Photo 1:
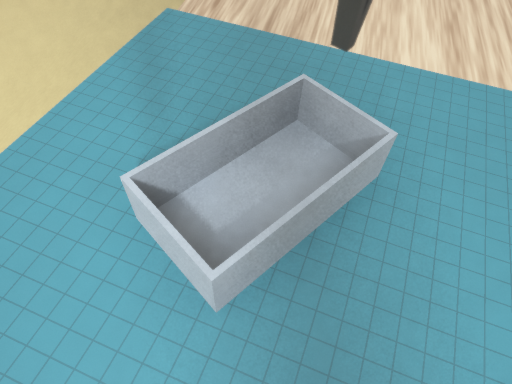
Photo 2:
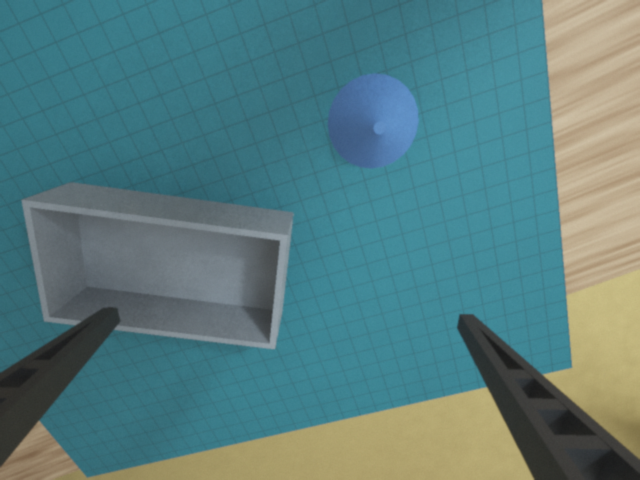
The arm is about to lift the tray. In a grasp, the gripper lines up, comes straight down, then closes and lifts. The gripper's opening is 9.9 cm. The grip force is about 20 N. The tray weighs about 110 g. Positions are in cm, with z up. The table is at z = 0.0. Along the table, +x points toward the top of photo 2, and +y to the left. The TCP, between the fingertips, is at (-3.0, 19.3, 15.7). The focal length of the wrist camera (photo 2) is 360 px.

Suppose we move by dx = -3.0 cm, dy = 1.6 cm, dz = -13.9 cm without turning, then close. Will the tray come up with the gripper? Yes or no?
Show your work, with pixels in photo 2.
Open fingertips: (212, 235) and (357, 237)
Their height above the table: 1.8 cm
Way in: clear.
The fingers overlap it by 2.6 cm from their tips.
Width at the pads: 0.4 cm
Once gripped, the pads press on it head-on.
Weight: about 110 g
Center of mass: (175, 261), 8.2 cm horizontally from the middle of where it's gripped
The pads can hold that.
Answer: Yes

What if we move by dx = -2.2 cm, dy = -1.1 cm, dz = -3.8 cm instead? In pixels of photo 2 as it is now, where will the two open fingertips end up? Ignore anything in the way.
(205, 306) and (445, 311)

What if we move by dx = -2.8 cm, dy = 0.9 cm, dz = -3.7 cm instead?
(158, 318) and (395, 323)

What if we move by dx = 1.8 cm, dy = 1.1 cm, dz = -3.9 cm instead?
(136, 213) and (400, 218)

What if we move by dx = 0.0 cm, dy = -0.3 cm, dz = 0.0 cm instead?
(130, 314) and (469, 321)

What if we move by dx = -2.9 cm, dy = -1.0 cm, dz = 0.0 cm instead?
(168, 390) and (476, 396)

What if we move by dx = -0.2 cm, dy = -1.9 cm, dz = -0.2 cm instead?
(188, 316) and (519, 322)
